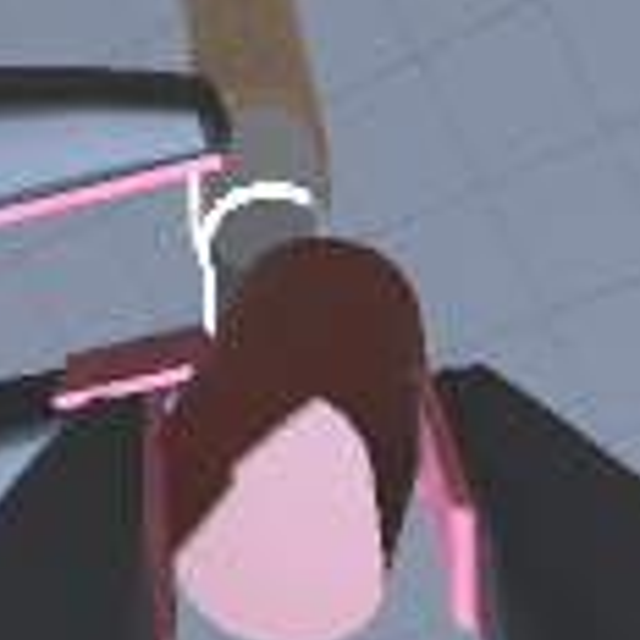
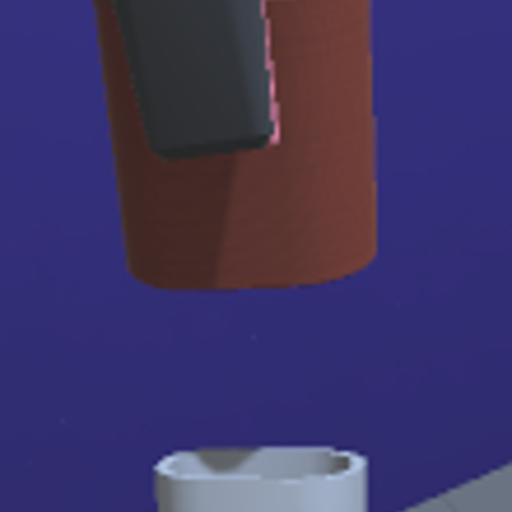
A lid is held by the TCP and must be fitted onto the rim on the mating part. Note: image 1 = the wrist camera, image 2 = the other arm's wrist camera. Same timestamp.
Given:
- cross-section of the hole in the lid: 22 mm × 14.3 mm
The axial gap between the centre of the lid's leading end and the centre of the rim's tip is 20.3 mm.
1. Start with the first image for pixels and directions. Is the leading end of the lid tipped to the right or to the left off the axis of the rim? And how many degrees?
Right, 16°
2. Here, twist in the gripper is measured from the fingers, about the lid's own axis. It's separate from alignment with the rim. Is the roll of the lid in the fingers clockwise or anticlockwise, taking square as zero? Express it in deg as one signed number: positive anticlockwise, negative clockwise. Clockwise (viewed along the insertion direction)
+4
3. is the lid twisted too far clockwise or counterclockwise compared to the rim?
counterclockwise
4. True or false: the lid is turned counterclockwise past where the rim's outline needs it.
True
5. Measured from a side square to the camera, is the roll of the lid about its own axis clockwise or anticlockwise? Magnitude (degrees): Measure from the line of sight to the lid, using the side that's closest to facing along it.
Anticlockwise, 26°
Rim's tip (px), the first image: (270, 281)
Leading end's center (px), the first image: (333, 361)
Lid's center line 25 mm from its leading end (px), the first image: (275, 507)
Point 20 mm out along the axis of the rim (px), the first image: (282, 374)
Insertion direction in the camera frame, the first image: [-0.04, -0.48, 0.88]
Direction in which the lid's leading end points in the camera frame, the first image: [0.23, -0.49, 0.84]
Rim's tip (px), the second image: (260, 463)
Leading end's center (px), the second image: (251, 256)
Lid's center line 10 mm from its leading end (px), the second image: (244, 159)
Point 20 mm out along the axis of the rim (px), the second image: (254, 264)
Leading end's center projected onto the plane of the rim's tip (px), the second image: (257, 453)
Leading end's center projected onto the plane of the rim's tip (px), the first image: (316, 267)
